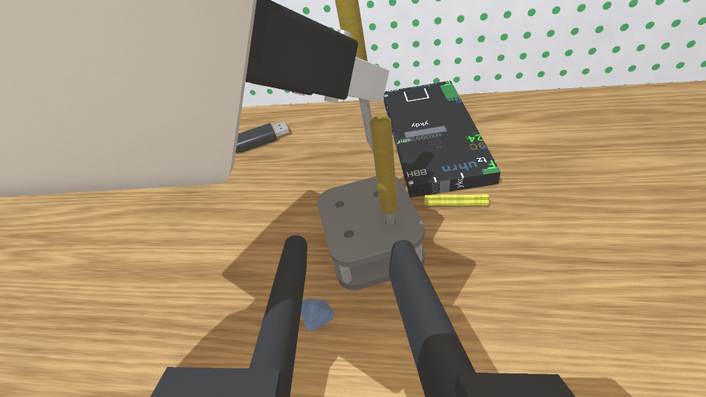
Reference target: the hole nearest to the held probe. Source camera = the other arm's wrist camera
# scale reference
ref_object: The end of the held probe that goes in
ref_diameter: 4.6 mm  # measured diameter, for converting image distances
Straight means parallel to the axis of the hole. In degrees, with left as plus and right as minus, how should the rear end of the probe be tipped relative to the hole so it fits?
-2.3°
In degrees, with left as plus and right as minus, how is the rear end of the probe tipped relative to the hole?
+2.3°
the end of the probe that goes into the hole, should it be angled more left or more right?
left
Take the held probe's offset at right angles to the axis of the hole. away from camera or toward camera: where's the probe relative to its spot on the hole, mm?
away from camera, 2 mm
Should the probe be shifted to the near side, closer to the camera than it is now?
Yes
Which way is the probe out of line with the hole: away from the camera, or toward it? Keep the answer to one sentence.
It is out of line away from the camera.
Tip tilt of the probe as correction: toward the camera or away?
As correction, the tip should be tilted 2.4° away from the camera.
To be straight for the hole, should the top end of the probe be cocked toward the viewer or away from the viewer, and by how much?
Toward the viewer, 2.4°
